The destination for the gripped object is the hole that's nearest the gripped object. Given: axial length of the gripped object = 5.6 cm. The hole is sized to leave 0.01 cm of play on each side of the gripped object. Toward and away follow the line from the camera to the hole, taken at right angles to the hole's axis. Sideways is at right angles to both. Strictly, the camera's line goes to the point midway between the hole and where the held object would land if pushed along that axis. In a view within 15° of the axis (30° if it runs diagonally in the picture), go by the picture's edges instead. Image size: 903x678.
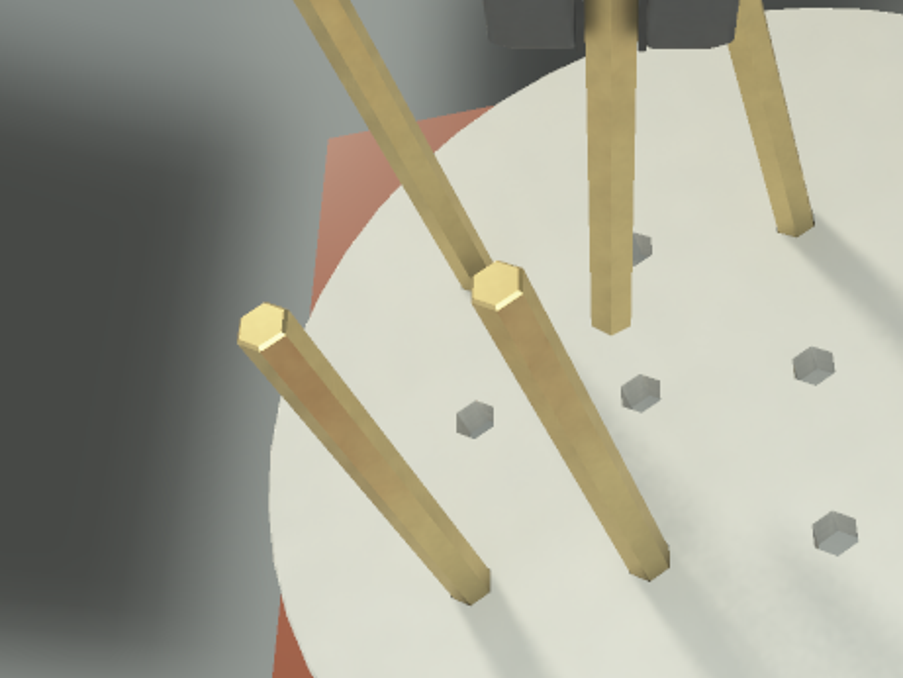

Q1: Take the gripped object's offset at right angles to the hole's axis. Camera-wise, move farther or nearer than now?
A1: Nearer
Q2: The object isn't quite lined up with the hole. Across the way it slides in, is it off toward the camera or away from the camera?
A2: away
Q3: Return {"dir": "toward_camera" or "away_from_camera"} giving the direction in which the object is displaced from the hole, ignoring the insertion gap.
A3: {"dir": "away_from_camera"}
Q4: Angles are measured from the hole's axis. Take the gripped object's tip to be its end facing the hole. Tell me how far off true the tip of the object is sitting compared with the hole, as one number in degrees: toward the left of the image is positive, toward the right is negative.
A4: 13°
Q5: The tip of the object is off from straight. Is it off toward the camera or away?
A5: away
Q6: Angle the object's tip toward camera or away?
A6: toward
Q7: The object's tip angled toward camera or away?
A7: away
